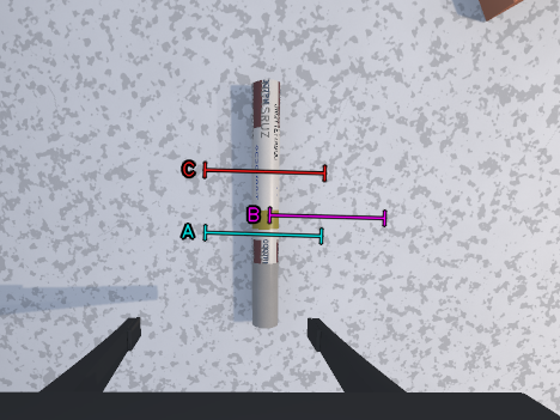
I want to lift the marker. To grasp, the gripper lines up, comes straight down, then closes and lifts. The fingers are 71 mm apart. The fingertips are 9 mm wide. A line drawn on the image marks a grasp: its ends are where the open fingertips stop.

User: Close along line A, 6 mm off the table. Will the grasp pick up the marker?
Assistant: Yes.
